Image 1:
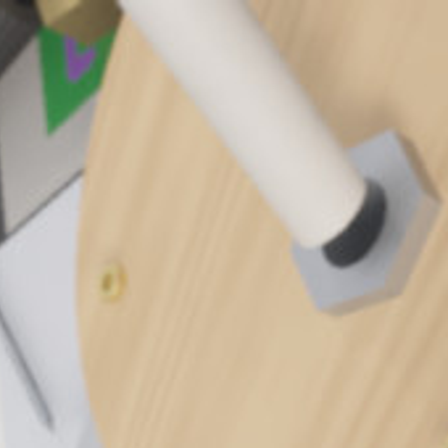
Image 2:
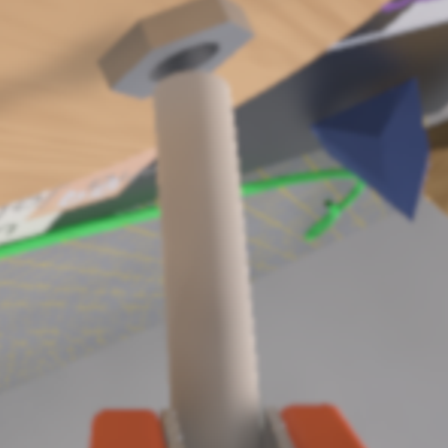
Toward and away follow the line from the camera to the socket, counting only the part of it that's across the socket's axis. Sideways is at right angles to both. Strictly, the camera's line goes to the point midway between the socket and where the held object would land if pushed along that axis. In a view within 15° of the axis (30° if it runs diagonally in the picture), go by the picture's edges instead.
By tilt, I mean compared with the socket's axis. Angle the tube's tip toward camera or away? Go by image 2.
toward
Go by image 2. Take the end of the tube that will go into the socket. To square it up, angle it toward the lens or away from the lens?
Toward the lens
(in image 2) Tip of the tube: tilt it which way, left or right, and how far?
17° to the left
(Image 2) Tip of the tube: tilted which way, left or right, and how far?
17° to the right
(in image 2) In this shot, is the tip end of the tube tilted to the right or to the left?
It's tilted to the right.
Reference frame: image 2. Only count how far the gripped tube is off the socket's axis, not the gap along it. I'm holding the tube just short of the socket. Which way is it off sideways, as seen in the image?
Left.
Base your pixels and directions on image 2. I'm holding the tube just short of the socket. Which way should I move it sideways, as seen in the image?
Right.
